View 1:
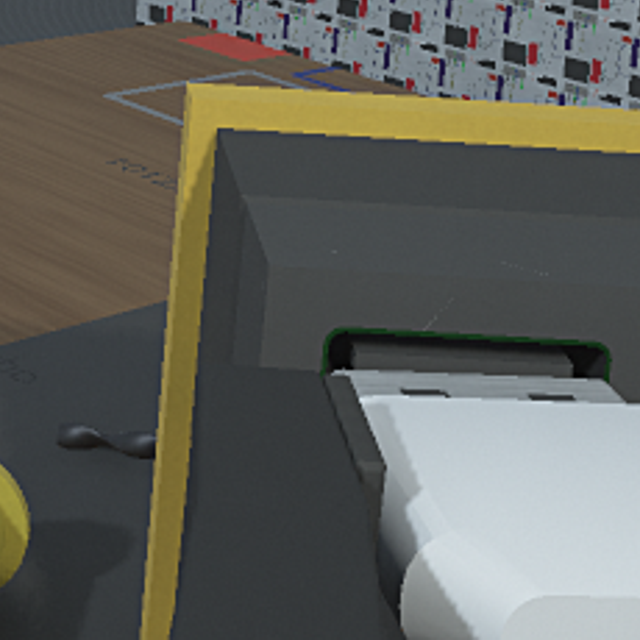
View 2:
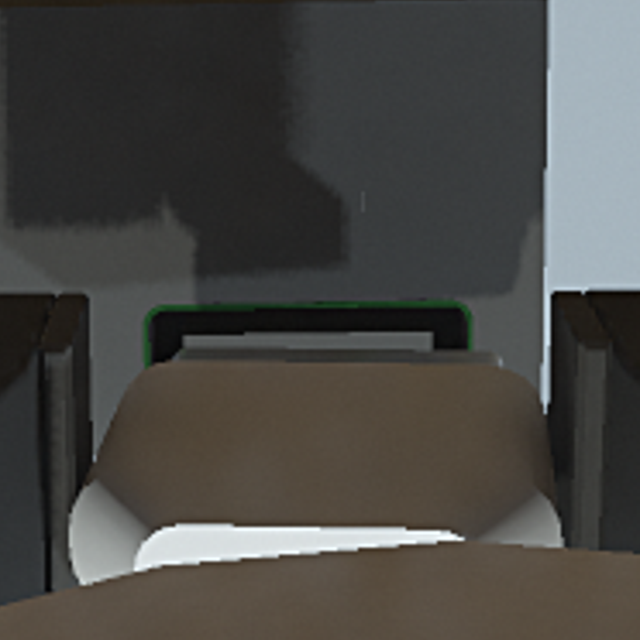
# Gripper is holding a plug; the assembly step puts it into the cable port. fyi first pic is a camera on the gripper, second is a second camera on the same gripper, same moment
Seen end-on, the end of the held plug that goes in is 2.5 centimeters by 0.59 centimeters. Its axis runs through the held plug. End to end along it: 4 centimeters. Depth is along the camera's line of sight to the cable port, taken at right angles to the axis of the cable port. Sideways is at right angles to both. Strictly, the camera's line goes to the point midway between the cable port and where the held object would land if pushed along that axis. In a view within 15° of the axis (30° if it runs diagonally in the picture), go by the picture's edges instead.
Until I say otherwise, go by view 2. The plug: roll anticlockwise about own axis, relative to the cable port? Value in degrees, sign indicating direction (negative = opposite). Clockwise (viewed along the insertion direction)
-1
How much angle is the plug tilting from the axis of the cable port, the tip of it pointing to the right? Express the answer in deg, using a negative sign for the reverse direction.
4
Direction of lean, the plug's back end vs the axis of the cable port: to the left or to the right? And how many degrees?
left, 4 deg
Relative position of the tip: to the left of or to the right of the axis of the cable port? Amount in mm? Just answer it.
right, 2.1 mm
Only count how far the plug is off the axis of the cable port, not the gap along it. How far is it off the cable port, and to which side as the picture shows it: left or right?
2.1 mm to the right
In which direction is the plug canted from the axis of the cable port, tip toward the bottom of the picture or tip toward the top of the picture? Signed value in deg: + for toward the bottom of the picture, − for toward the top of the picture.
-2
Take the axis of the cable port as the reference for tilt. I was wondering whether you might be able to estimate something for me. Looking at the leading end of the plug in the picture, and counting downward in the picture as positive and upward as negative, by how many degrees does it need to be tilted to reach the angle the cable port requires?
+2°
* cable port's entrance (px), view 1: (465, 371)
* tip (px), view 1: (466, 405)
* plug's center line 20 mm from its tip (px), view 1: (547, 509)
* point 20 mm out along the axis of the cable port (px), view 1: (522, 473)
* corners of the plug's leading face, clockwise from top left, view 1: (328, 367), (610, 378), (602, 443), (321, 432)
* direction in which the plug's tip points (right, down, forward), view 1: [-0.09, -0.16, 0.98]
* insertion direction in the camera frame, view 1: [-0.01, -0.20, 0.98]
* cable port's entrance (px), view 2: (307, 346)
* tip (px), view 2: (338, 384)
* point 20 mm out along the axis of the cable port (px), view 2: (312, 412)
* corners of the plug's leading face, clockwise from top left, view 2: (174, 345), (503, 350), (501, 423), (176, 418)
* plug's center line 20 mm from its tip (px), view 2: (324, 470)
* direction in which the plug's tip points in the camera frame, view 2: [0.08, -0.32, 0.94]
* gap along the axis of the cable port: 9.3 mm
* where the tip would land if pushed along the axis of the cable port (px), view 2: (334, 355)
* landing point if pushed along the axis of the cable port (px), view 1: (443, 362)
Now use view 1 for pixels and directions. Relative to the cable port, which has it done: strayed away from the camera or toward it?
toward
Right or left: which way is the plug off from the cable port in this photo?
It's off to the left.
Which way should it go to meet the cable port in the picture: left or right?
Right
